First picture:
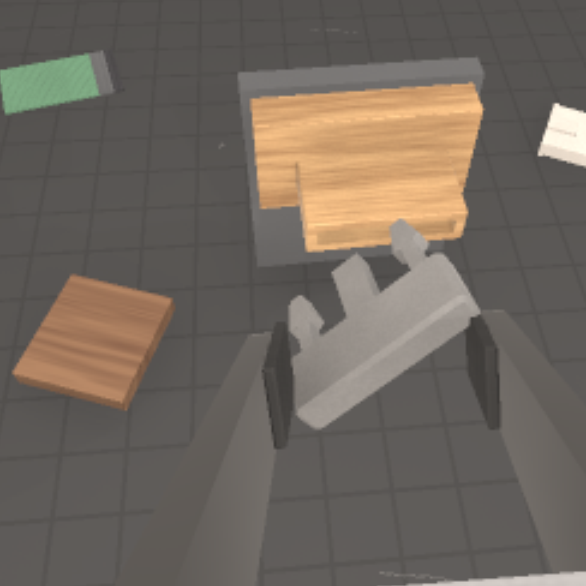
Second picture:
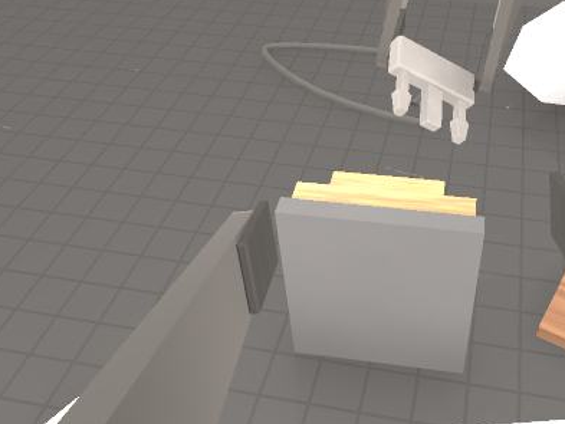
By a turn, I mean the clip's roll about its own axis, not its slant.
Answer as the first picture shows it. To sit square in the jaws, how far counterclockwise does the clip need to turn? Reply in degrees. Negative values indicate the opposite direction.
-31.2

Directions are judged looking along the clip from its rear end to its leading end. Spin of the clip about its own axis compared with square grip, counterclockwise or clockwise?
Counterclockwise

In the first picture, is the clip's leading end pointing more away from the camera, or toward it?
Away

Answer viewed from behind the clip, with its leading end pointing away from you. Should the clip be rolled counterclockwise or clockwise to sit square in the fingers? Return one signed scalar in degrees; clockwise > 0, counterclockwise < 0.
+31.2

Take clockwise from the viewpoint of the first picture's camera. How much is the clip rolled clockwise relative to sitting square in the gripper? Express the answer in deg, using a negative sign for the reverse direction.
-31.2
